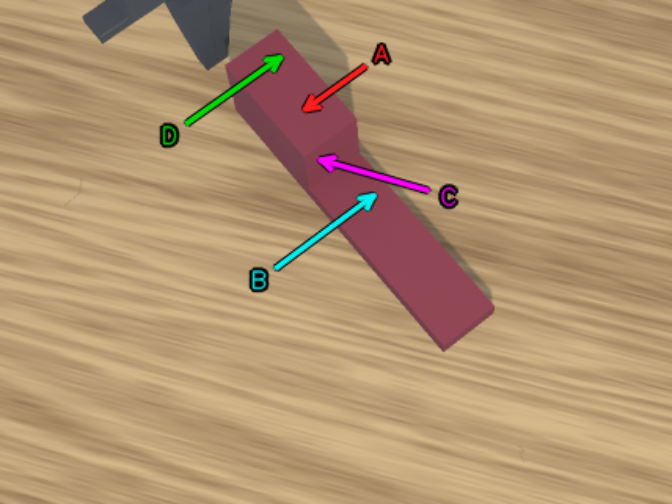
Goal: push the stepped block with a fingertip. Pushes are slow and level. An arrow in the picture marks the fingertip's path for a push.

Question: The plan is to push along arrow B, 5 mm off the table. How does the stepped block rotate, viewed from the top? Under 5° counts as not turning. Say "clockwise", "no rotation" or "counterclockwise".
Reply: counterclockwise
